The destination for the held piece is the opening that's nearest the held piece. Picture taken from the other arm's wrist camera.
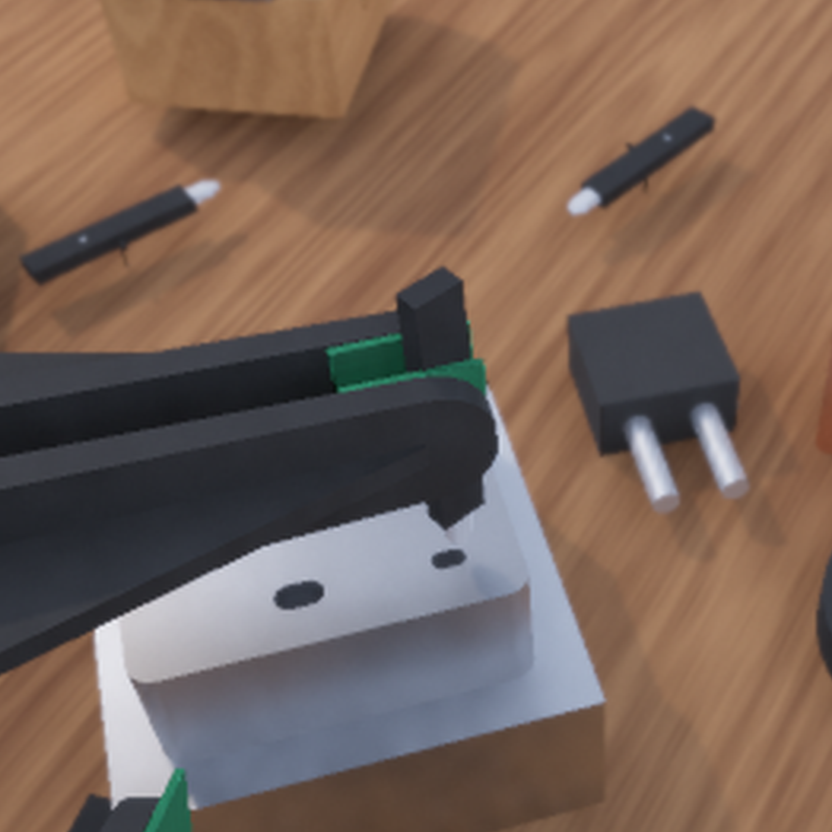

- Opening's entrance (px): (448, 558)
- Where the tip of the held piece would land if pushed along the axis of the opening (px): (462, 554)

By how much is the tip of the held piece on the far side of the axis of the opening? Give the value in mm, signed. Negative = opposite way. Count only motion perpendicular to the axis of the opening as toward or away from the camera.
0.4

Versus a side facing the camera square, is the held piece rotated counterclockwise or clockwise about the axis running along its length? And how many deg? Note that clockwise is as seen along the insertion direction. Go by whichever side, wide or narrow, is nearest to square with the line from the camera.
Can't tell exactly from this view: somewhere between 29 deg counterclockwise and 60 deg counterclockwise. A closer look or another angle would help.
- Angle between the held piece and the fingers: 90 deg

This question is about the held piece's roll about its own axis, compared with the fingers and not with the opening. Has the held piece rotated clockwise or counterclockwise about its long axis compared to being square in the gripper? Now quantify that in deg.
Can't tell exactly from this view: somewhere between 3 deg counterclockwise and 34 deg counterclockwise. A closer look or another angle would help.
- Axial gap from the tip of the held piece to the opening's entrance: 2.3 mm
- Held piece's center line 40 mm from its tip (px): (430, 297)

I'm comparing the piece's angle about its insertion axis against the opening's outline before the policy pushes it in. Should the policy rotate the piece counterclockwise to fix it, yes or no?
No.
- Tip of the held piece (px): (460, 542)
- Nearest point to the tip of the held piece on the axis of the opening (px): (446, 547)
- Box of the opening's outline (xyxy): [431, 548, 466, 569]
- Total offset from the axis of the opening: 1.9 mm
